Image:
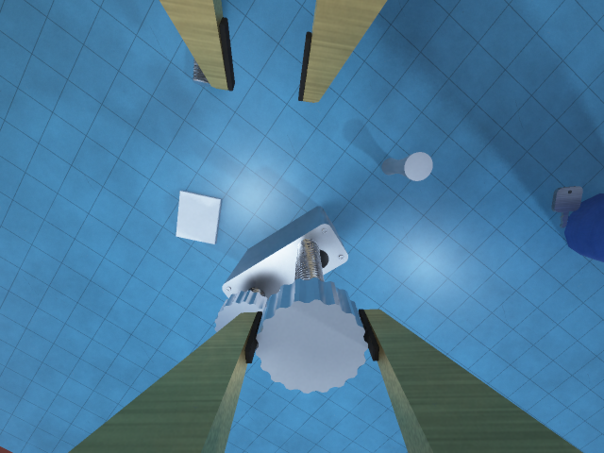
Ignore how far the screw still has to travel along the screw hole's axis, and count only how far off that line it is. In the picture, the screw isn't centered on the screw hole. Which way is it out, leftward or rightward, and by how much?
Leftward, 7.0 mm

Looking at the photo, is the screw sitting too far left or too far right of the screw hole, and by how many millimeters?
Too far left, 7.0 mm

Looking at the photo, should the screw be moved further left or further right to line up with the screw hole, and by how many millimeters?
Further right, 7.0 mm

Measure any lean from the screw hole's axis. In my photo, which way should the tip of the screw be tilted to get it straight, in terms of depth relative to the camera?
Away from the camera

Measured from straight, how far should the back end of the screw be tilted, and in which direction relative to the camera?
1.6°, toward the camera

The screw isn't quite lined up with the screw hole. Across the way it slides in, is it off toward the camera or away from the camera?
toward

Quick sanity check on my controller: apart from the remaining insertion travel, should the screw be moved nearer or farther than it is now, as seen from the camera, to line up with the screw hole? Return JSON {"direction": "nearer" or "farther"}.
{"direction": "farther"}

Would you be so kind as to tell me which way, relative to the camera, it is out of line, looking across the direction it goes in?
Toward the camera
